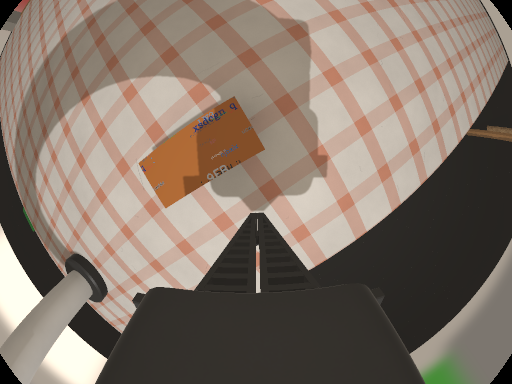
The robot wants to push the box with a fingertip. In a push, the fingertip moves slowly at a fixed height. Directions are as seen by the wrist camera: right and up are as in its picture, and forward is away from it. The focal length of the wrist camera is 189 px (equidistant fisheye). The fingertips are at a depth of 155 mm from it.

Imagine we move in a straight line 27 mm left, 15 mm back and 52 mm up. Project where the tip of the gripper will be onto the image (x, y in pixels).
(221, 151)

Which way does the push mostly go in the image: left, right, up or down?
up

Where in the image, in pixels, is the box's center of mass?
(200, 153)

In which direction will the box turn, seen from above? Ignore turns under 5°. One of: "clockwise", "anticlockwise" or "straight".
anticlockwise
